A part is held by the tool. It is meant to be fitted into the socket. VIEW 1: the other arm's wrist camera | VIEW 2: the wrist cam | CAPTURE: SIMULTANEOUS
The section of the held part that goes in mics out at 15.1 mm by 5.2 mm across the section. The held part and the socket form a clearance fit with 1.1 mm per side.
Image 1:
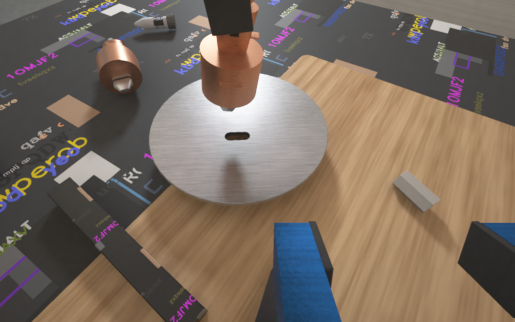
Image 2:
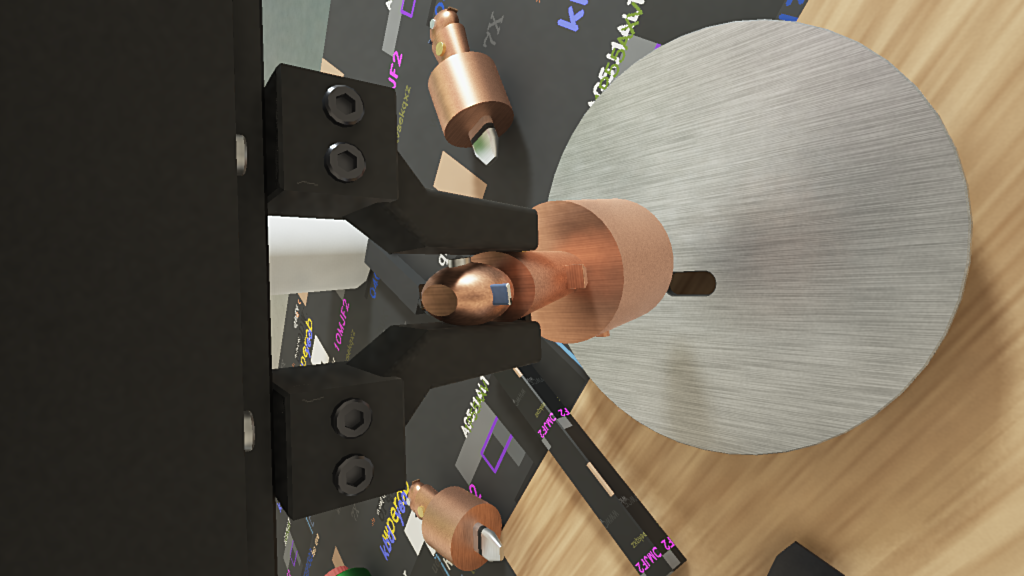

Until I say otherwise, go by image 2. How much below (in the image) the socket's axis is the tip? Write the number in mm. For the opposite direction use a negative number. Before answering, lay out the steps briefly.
Tip at (644, 253), socket at (688, 283)
Gap along the axis ≈ 15.0 mm
Pushed straight in, it lands at (670, 252)
Its miss has a component of 33.2 px up in the image
Scale that way ≈ 3.14 px/mm
Offset = 33.2 / 3.14 = 10.6 mm
Answer: -10.6
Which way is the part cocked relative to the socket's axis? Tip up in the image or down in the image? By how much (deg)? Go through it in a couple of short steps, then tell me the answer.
Tip at (644, 253)
50 mm back along its center line: (547, 275)
If it were straight, that would be at (524, 260)
The difference has a component of 17.6 px down in the image
At about 4.33 px/mm, that's 17.6 / 4.33 = 4.1 mm
Its back end leans asin(4.1 / 50) = 5° that way, so its tip points up in the image
Answer: up, 5 degrees
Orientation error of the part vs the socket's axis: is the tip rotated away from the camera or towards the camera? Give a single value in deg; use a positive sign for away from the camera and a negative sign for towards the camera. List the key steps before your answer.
If it were straight, the part would be seen about 33° from end-on
It's seen about 26° from end-on
Its back end leans 33 - 26 = 7° towards the camera, so its tip points away from the camera
Answer: 7
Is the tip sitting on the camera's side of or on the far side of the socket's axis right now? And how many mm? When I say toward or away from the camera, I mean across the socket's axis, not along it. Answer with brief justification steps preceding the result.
Image 2: tip at (644, 253), socket at (688, 283)
Image 1: tip at (227, 110), socket at (237, 136)
Let g be the gap along the axis, d the offset away from image 2's camera, and s the offset downward in image 2
s ≈ -10.6 mm
In image 2 it looks 11.1 mm out along the axis: 0.48 g + 0.87 d + 0.06 s = 11.1
In image 1 it looks 18.0 mm out along the axis: 0.67 g + 0.01 d - 0.74 s = 18.0
Solving: g = 15.1 mm, d = 5.2 mm
Answer: far side, 5.2 mm
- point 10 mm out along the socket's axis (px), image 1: (236, 126)
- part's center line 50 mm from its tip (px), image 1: (232, 42)
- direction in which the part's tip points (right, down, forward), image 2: [0.64, -0.15, 0.76]
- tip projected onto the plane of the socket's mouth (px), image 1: (229, 125)
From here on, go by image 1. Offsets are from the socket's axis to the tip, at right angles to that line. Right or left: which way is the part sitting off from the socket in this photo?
left
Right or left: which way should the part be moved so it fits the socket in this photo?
right
